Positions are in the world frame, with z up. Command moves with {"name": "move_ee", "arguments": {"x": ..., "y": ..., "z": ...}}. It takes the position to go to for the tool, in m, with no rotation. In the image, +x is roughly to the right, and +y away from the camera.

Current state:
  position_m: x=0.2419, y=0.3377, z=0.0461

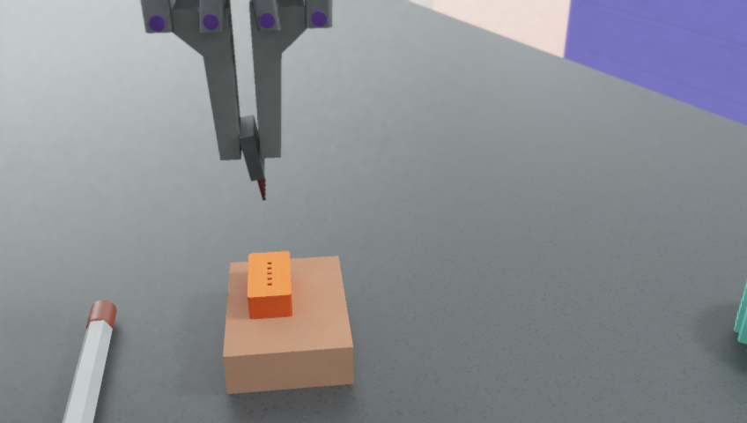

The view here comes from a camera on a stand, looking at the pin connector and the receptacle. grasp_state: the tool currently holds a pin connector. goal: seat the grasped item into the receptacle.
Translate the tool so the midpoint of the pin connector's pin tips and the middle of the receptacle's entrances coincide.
{"name": "move_ee", "arguments": {"x": 0.2414, "y": 0.3387, "z": 0.0126}}
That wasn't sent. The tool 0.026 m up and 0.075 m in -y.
{"name": "move_ee", "arguments": {"x": 0.2419, "y": 0.2627, "z": 0.0721}}
